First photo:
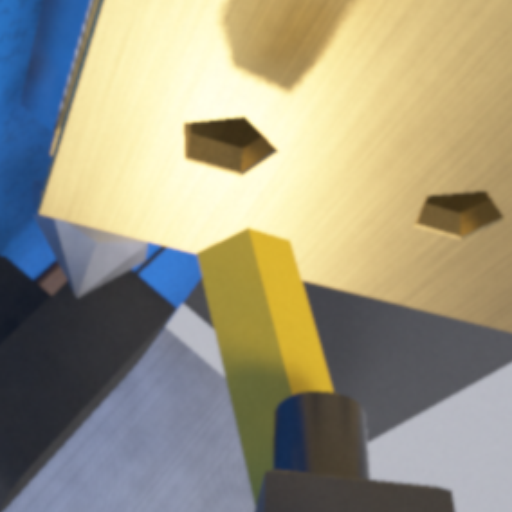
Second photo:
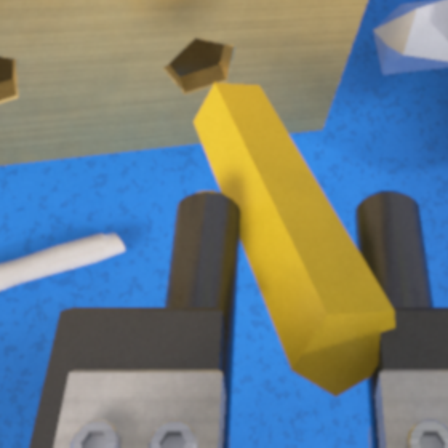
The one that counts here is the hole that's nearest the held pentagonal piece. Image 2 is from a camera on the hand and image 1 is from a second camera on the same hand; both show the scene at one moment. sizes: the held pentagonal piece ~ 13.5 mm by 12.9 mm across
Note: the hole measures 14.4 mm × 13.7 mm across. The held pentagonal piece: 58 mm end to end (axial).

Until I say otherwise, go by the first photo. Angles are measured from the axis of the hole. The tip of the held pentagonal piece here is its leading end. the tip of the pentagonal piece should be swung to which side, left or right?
right

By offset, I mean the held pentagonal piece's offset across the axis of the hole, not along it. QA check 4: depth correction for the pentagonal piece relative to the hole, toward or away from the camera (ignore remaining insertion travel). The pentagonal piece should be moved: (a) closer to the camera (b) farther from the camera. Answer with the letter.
a

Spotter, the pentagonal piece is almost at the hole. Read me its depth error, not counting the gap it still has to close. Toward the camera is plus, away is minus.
-1.3 mm

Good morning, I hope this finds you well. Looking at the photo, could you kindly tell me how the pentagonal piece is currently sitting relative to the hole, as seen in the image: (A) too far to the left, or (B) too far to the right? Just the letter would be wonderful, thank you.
B

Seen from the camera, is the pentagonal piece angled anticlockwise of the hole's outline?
Yes

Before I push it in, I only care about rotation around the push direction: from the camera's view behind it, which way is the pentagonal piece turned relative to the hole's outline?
Counterclockwise
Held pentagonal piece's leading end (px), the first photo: (242,254)
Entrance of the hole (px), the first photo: (226,146)
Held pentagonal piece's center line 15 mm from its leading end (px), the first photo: (266,348)
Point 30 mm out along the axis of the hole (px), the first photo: (207,328)
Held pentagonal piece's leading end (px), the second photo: (231,112)
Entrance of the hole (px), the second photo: (201,66)
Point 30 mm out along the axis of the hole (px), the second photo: (248,179)
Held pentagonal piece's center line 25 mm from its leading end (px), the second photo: (269,189)
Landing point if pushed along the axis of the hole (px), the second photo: (205,50)
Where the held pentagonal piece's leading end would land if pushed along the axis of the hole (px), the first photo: (251,154)
